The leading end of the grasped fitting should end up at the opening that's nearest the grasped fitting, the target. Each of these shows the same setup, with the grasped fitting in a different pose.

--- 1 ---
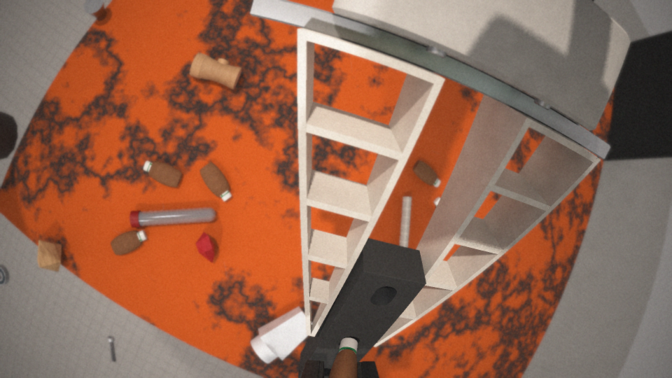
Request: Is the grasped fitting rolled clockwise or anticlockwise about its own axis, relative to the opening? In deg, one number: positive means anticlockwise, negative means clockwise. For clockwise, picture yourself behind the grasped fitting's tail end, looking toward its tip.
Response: 12.1
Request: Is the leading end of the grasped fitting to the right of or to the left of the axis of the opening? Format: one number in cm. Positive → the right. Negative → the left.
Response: -0.01
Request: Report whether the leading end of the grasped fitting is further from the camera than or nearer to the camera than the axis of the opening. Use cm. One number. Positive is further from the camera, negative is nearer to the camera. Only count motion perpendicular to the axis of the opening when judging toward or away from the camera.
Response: 0.00
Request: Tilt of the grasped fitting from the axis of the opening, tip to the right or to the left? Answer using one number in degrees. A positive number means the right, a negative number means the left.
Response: 6.9
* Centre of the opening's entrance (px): [349, 342]

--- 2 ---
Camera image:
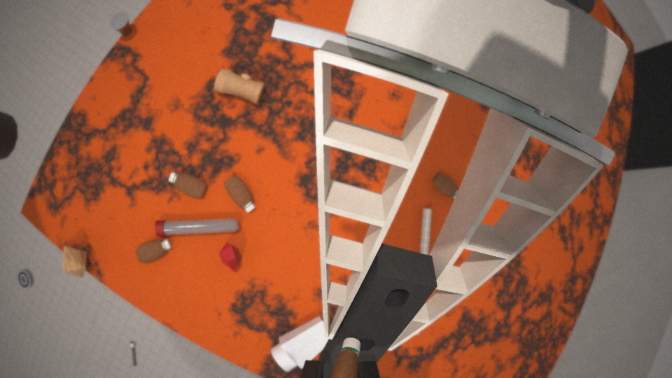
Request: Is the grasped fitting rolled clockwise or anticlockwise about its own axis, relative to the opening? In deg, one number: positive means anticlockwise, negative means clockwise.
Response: 15.2
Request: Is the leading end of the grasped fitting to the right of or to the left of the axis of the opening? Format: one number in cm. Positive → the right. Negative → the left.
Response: -0.55
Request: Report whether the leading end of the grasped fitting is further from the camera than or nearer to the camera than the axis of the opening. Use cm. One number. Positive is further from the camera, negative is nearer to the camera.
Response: -0.60
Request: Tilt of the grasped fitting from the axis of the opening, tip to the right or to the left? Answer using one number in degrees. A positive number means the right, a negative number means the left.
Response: 6.6
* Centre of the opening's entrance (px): [364, 345]

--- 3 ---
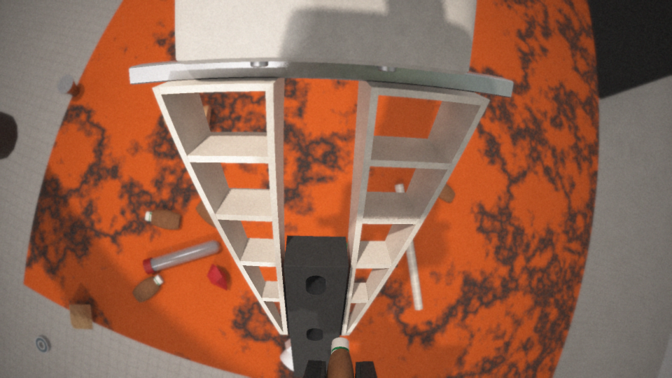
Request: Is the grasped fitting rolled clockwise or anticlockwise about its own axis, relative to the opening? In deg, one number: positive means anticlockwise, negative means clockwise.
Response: -0.8
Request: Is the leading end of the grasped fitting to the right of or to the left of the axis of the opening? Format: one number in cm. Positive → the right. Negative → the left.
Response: 1.09
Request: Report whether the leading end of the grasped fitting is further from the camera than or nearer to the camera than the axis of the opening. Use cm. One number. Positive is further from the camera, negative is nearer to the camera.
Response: -0.59
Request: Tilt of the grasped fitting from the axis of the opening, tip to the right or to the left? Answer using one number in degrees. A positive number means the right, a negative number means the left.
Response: 3.0
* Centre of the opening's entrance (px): [314, 334]

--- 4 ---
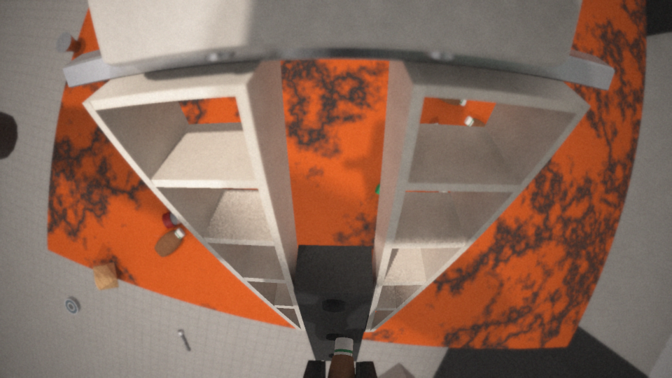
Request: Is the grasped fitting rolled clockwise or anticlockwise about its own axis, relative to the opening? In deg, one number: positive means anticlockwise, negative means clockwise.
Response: 0.0
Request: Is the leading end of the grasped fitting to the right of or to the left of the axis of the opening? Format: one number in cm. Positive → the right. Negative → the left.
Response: 0.38
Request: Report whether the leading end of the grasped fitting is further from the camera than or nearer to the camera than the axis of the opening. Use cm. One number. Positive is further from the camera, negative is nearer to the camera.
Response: 0.00
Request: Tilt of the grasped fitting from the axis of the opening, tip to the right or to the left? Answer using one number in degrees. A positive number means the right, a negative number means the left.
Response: 3.2
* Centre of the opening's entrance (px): [335, 337]

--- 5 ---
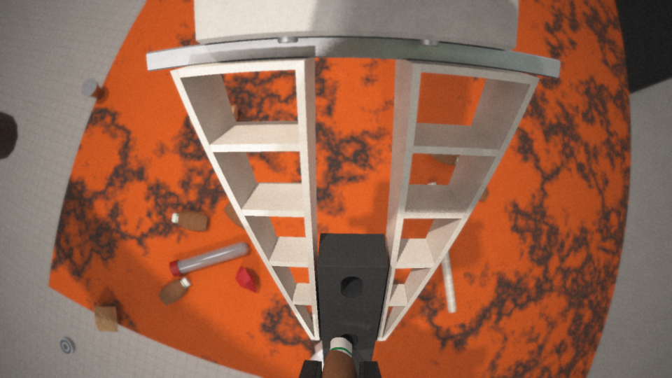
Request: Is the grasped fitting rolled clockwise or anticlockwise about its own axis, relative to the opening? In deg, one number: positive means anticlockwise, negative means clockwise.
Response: 30.8
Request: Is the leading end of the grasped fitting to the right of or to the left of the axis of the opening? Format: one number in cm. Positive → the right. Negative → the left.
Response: -0.31
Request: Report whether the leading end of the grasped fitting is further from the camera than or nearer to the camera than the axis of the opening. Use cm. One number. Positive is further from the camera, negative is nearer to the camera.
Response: 0.07
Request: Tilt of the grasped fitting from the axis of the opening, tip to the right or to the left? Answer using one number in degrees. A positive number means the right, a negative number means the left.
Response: 0.1
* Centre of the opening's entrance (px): [348, 340]

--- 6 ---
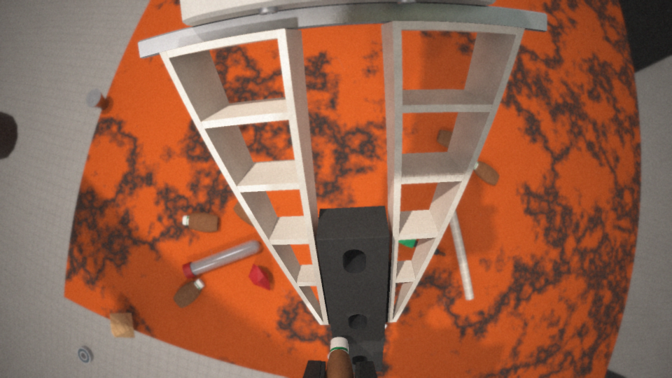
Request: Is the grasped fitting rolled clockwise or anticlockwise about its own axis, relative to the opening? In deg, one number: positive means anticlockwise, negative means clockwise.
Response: 1.0
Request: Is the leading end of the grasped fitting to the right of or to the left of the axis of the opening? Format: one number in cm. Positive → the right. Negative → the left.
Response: -0.75
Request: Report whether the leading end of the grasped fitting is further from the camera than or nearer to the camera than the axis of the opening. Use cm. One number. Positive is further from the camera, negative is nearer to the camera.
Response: 0.97
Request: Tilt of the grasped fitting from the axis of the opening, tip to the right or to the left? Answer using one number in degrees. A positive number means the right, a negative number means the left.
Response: -1.6
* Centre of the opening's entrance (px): [357, 322]

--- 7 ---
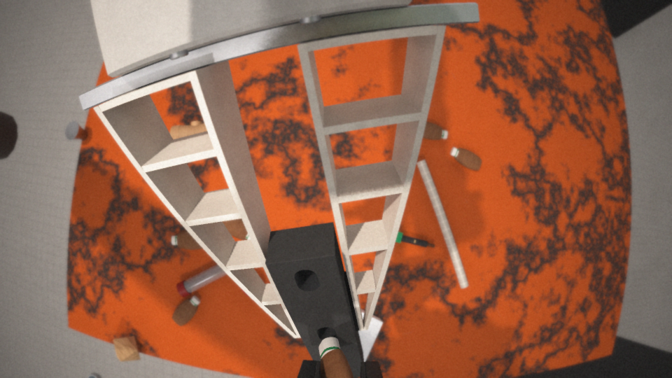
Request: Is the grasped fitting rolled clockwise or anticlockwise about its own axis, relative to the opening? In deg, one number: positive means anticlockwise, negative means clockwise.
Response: -28.8
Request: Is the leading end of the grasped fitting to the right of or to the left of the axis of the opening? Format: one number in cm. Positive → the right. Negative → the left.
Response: 0.03
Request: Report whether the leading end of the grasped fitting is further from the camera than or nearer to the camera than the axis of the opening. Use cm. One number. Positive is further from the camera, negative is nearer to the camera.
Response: 0.41
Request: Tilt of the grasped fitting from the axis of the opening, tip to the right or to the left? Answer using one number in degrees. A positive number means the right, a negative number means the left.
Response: -7.8
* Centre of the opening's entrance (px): [327, 334]

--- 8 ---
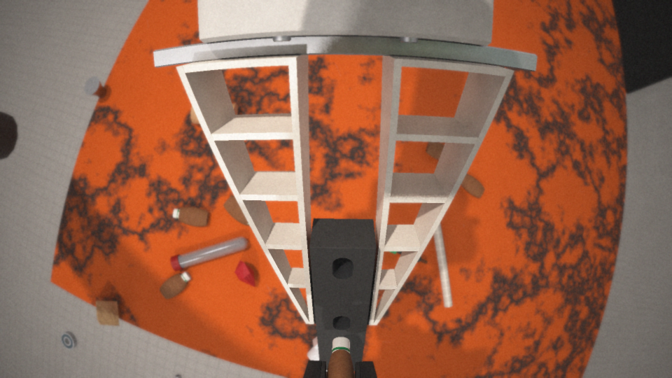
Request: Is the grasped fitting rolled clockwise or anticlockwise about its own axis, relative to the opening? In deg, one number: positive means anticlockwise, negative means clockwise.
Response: 0.0
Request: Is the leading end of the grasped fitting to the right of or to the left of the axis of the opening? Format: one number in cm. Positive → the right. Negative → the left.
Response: 0.00
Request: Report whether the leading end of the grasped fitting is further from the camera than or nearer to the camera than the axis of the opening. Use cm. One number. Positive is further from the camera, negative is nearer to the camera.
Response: 0.00
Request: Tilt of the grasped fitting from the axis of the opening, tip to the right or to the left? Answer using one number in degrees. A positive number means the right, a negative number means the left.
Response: 0.0
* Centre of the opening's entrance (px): [341, 323]
